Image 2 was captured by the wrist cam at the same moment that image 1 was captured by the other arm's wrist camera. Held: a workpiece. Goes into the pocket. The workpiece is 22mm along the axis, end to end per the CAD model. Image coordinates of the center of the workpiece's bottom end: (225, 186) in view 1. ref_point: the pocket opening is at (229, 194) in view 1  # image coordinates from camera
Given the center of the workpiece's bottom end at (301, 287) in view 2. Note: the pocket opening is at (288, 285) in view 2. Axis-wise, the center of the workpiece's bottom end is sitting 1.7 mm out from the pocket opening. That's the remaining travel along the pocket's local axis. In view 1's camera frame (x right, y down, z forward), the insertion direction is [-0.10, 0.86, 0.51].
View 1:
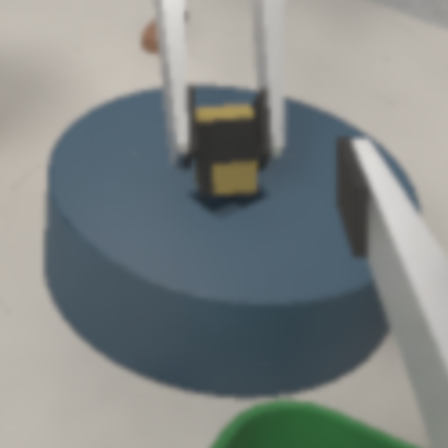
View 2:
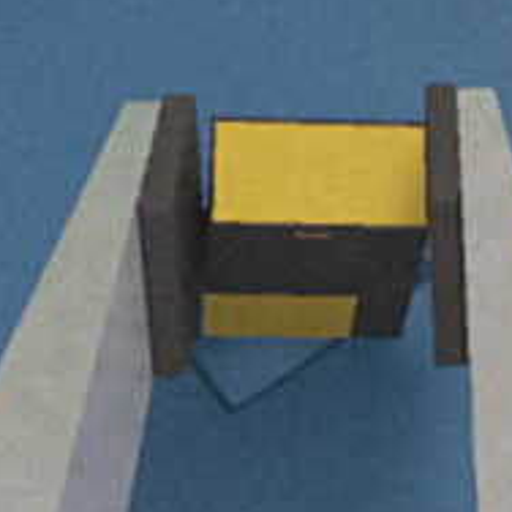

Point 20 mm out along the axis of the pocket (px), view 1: (239, 132)
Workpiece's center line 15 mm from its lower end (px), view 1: (224, 137)
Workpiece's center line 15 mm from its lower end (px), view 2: (313, 211)
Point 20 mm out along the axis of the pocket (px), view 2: (265, 150)
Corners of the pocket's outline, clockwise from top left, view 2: (153, 298), (339, 177), (423, 273), (233, 401)
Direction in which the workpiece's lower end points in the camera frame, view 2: [-0.09, 0.48, 0.87]
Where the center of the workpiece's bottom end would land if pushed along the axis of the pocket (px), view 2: (303, 297)
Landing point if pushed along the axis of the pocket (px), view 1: (224, 191)

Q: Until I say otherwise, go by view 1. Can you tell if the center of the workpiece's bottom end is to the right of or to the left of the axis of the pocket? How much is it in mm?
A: 1 mm left

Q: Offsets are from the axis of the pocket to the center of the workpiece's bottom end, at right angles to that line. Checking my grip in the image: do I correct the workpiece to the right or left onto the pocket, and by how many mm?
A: Right, 1 mm

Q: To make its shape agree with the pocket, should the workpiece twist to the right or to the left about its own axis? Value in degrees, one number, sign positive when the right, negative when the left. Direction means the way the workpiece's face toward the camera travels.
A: 35

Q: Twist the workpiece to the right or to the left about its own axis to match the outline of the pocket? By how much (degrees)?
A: 35° right

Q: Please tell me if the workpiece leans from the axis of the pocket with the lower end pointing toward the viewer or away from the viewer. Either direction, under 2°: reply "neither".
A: Toward

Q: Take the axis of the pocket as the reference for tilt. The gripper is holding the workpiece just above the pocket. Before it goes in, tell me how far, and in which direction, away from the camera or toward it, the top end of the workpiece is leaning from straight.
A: 6 degrees, away from the camera

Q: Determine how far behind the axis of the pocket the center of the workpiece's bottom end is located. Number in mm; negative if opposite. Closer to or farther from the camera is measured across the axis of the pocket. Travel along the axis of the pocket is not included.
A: 1

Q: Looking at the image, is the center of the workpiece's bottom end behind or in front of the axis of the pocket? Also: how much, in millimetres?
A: 1 mm behind

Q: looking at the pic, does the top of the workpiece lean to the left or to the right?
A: left

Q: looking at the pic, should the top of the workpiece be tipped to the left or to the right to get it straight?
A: right

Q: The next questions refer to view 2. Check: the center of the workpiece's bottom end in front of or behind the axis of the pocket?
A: In front

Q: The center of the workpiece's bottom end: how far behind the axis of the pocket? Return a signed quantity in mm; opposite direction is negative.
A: -1
